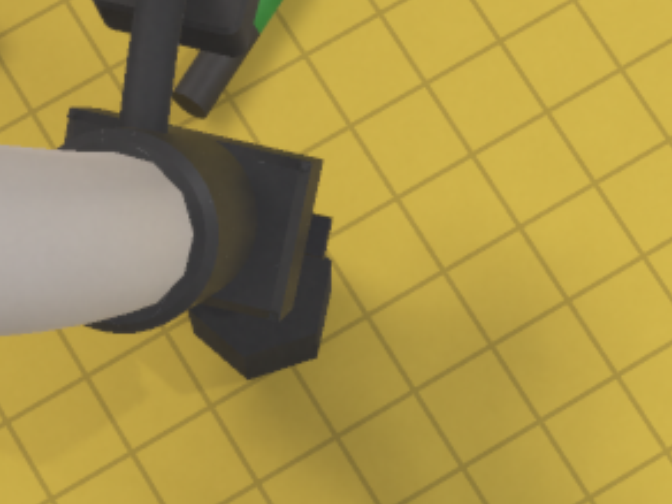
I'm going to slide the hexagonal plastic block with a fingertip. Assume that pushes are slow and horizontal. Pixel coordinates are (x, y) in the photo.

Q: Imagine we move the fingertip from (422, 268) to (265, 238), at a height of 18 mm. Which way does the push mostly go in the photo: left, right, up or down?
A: left

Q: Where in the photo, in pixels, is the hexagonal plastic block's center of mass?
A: (261, 298)

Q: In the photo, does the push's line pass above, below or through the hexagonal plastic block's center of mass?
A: Above it

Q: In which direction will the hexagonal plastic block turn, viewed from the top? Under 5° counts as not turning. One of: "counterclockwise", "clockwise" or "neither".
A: counterclockwise
